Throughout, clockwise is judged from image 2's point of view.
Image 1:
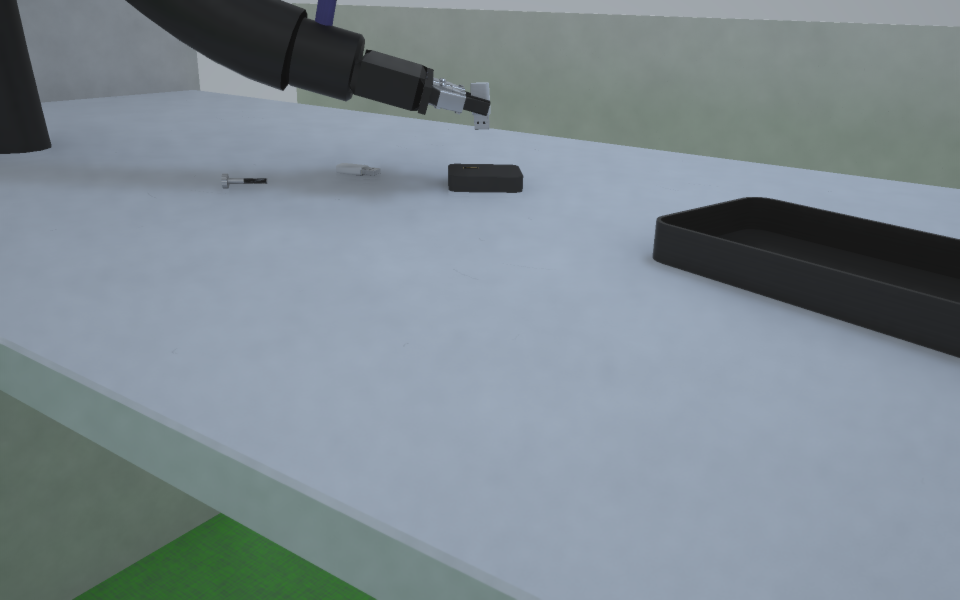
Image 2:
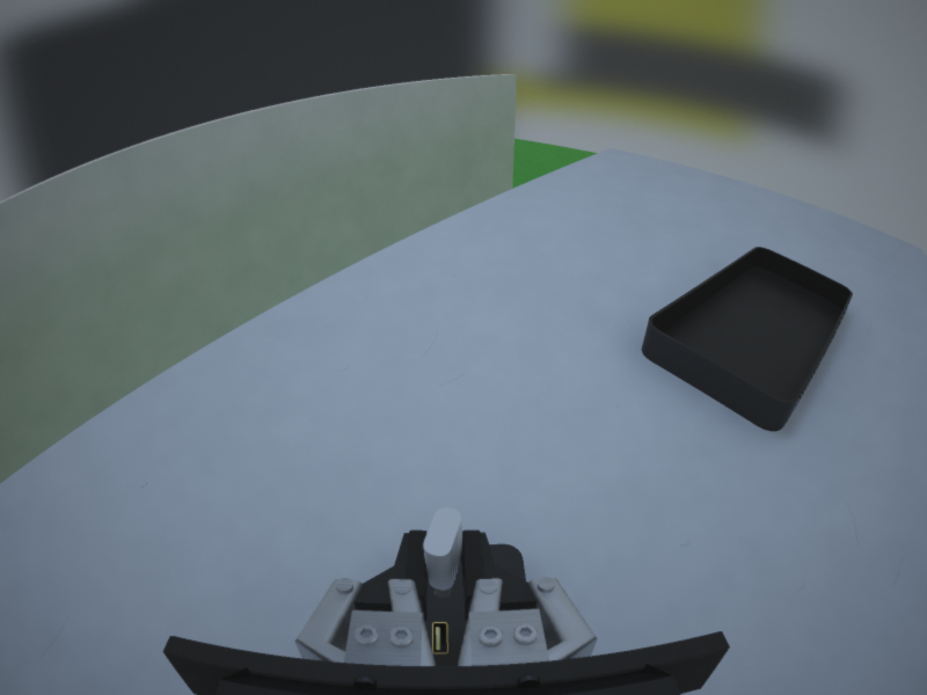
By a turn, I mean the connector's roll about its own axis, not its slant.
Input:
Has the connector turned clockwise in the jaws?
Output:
Yes
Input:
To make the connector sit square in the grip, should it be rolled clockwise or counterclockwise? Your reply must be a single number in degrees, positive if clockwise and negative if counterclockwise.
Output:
-18
